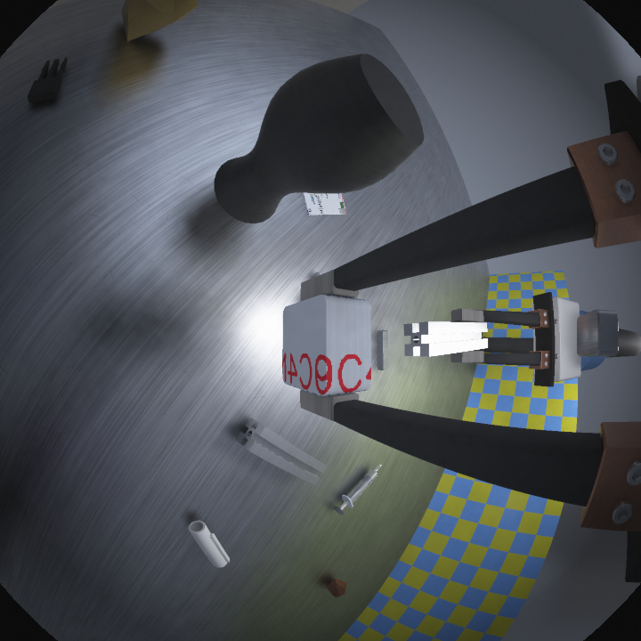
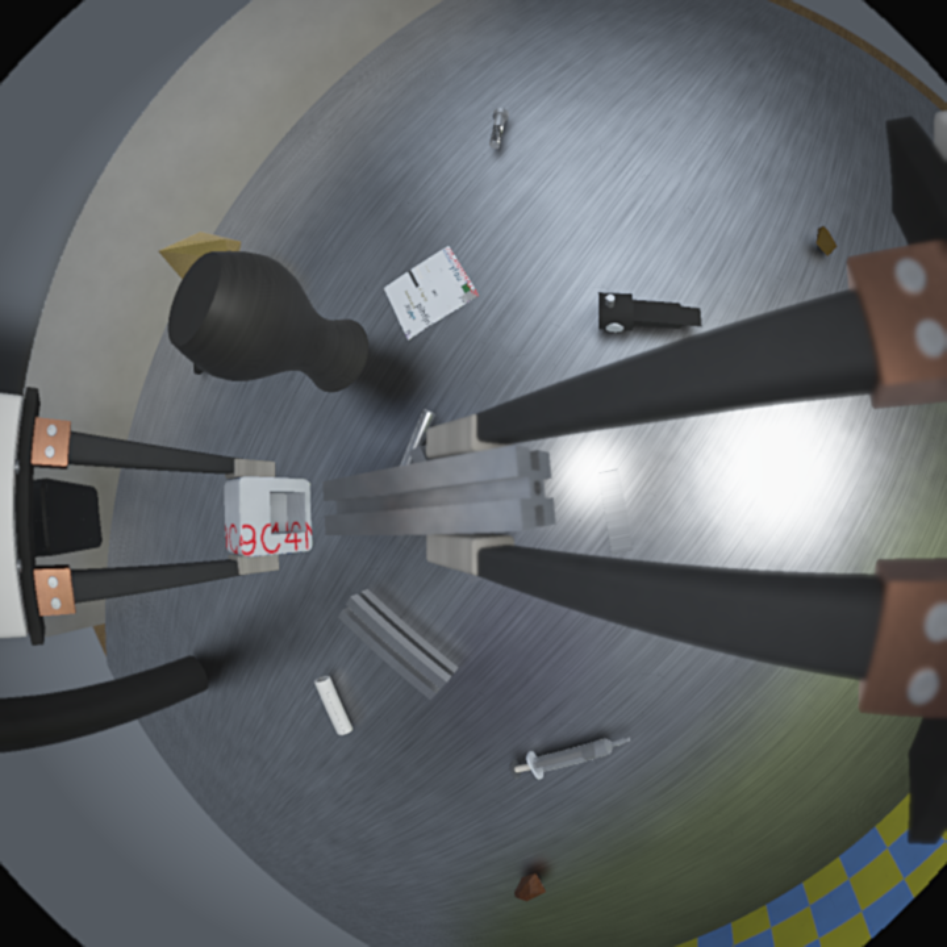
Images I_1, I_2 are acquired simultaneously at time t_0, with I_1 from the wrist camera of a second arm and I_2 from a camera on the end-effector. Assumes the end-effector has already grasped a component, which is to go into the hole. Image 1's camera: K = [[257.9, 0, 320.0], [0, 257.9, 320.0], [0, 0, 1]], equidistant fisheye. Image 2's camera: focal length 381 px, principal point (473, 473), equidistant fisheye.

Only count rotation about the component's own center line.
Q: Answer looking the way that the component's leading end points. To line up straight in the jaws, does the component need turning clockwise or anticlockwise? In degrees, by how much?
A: clockwise, 0.2°
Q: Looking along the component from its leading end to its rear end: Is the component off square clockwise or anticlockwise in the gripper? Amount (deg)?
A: clockwise, 0.2°
